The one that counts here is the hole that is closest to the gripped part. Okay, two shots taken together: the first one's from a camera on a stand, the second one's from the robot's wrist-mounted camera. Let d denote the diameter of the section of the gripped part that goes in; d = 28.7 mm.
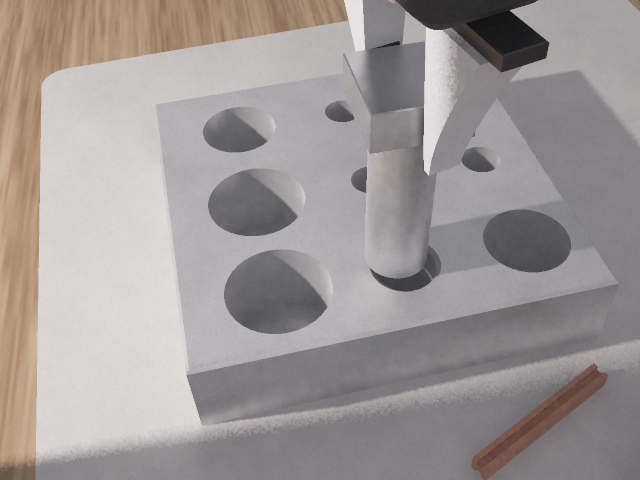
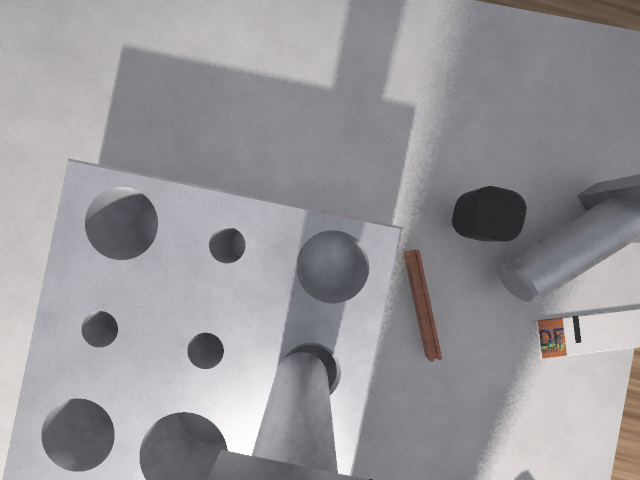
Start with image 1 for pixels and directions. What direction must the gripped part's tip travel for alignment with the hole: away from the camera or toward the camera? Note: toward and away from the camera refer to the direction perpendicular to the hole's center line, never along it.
toward
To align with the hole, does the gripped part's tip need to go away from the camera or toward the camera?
toward
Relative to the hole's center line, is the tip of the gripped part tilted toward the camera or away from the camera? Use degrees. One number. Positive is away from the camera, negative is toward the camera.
-0.4
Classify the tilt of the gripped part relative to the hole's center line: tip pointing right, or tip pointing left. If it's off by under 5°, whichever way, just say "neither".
neither
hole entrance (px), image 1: (405, 264)
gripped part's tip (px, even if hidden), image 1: (395, 257)
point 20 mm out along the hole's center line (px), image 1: (407, 234)
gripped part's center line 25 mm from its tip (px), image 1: (398, 219)
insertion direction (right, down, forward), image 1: [0.04, 0.68, 0.73]
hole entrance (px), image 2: (311, 372)
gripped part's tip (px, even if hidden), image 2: (301, 376)
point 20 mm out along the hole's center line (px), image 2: (310, 393)
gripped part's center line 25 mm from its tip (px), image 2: (299, 404)
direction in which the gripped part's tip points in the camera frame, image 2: [-0.01, 0.02, 1.00]
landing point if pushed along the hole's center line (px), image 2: (301, 376)
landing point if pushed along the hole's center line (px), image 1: (395, 258)
